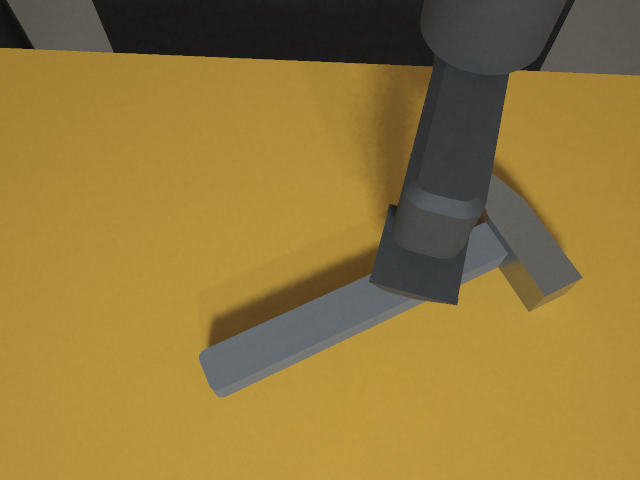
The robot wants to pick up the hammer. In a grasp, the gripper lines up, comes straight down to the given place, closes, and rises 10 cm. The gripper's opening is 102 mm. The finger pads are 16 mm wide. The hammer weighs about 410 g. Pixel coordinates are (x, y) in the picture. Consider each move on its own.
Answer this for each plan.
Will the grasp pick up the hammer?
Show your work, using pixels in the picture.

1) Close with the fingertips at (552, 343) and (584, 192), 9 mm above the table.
Way in: clear.
The fingers overlap it by 16 mm from their tips.
They meet a corner or a slope.
That's too steep for friction to hold.
Answer: No.

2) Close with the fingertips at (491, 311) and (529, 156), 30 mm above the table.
Way in: clear.
Between the pads: nothing. They close 5 mm short of it.
Answer: No.
